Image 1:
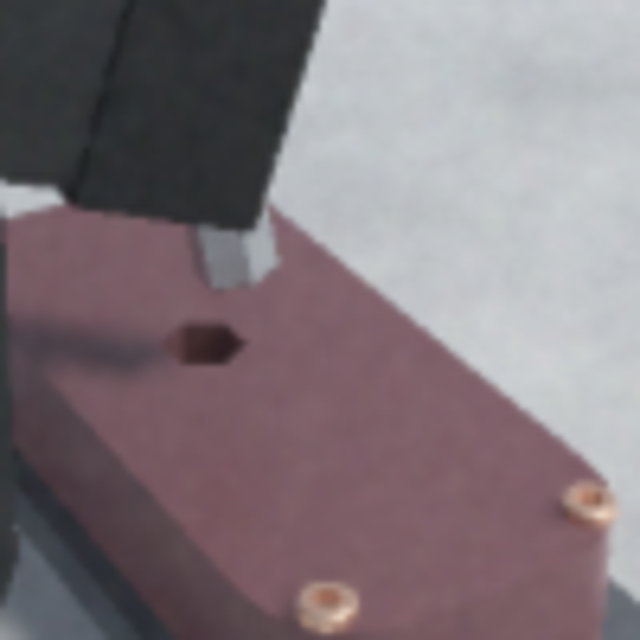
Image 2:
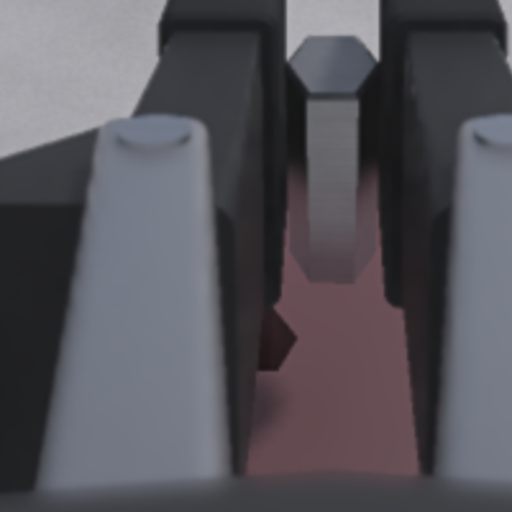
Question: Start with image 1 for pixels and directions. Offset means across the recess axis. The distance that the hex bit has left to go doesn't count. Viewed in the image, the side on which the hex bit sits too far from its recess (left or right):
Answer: Right
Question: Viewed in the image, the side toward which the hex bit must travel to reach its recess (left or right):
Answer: Left
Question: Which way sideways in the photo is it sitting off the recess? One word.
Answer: right
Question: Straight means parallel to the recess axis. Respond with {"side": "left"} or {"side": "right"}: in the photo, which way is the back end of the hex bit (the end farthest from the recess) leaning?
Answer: {"side": "left"}
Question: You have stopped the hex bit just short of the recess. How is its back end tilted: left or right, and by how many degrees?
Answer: Left, 9.8°
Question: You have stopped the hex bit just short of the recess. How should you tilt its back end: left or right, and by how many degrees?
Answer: Right, 9.8°
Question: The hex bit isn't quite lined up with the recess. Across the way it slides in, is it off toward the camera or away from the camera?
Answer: toward
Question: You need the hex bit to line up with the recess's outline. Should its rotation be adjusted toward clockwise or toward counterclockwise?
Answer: It should be adjusted toward counterclockwise.
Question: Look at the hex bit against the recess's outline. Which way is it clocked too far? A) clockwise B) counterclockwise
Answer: A
